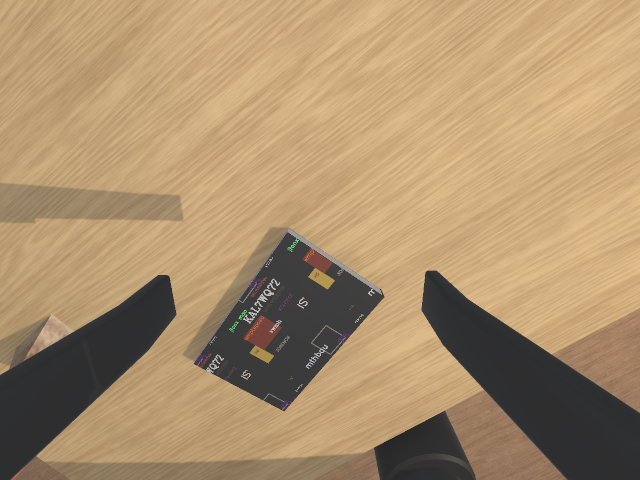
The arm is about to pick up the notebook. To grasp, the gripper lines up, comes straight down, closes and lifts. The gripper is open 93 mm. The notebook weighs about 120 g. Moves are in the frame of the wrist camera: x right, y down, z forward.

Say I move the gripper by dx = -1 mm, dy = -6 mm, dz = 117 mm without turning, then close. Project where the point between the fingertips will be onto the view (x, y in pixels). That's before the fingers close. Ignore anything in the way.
(308, 258)

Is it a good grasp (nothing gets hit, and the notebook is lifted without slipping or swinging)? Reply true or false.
false

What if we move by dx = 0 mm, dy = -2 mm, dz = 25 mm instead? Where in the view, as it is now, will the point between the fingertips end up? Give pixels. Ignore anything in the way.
(302, 280)

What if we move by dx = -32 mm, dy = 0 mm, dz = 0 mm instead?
(211, 294)
